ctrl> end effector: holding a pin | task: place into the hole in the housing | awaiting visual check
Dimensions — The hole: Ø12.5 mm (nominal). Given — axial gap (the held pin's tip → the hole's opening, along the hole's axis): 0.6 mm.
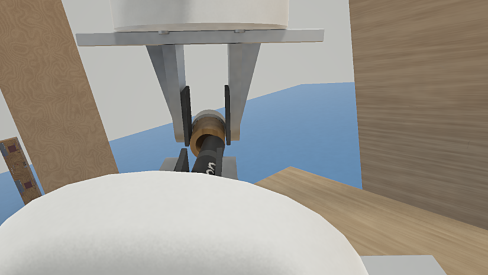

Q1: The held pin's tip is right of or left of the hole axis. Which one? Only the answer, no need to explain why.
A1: Right
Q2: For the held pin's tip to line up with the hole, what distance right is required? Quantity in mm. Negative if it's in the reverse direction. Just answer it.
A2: -3.3
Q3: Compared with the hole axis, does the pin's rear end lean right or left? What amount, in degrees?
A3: Left, 6 degrees
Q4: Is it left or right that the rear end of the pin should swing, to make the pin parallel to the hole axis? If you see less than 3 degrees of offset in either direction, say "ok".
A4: Right
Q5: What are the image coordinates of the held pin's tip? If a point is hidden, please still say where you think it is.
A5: [214, 145]
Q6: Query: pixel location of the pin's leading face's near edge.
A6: [214, 136]
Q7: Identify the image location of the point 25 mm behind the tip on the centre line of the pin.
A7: [206, 168]
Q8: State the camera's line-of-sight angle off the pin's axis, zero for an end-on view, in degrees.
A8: 24 degrees
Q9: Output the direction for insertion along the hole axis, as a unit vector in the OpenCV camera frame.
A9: [-0.05, -0.37, 0.93]
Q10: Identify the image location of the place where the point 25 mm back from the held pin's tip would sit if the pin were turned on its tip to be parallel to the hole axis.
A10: [213, 168]
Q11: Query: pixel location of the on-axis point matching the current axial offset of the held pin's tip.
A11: [207, 145]
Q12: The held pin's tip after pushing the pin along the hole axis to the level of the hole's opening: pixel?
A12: [214, 144]
